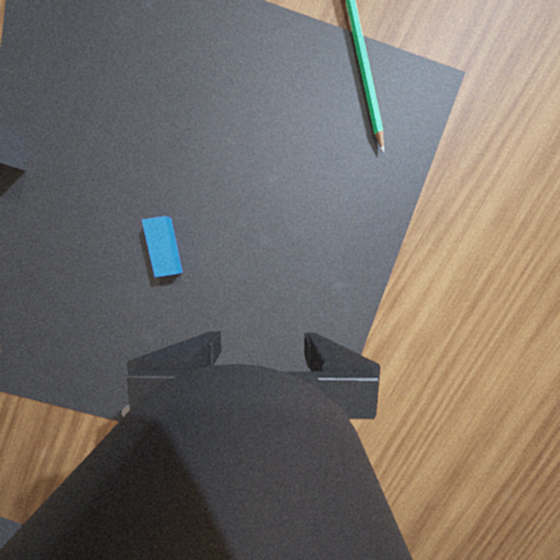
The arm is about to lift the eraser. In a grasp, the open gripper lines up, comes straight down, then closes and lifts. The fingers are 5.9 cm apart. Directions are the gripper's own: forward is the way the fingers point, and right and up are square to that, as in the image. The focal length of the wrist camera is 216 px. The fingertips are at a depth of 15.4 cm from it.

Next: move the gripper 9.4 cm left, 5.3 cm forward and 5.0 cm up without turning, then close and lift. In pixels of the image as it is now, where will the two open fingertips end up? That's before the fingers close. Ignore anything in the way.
[133, 263] and [197, 264]

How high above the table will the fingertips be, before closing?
0.8 cm

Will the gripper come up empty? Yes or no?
No
